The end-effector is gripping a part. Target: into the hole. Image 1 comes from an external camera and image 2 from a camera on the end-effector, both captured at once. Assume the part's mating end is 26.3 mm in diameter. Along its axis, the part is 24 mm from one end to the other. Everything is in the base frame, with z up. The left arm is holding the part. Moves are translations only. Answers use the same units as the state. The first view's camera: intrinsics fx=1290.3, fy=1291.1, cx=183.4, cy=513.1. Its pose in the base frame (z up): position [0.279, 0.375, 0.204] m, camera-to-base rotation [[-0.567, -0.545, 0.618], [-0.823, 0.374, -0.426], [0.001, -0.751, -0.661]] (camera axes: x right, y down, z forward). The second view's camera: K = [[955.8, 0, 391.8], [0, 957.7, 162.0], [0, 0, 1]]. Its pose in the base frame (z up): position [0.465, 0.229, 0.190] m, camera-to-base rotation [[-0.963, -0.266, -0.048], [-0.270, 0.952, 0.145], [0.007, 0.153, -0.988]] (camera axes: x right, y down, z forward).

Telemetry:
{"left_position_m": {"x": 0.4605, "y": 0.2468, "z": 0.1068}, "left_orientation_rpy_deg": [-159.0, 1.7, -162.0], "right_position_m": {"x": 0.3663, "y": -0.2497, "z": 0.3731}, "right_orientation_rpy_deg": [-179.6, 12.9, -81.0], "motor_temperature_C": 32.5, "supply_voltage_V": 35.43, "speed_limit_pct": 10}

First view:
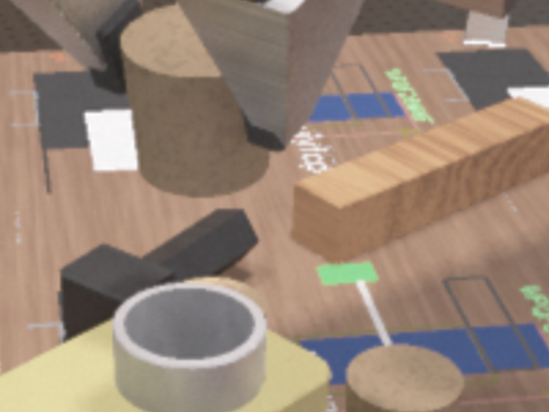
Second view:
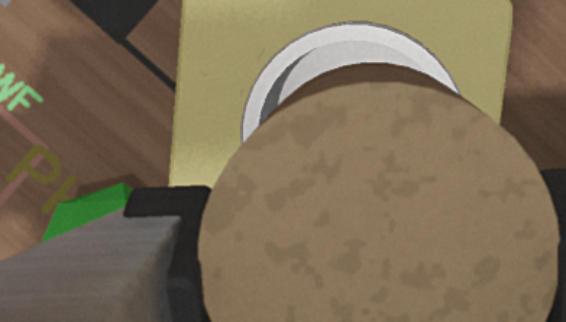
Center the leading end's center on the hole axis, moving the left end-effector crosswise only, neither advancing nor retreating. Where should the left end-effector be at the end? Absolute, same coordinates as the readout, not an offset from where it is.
{"x": 0.4634, "y": 0.2478, "z": 0.1068}
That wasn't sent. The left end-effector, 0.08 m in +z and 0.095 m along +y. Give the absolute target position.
{"x": 0.4605, "y": 0.3418, "z": 0.1868}
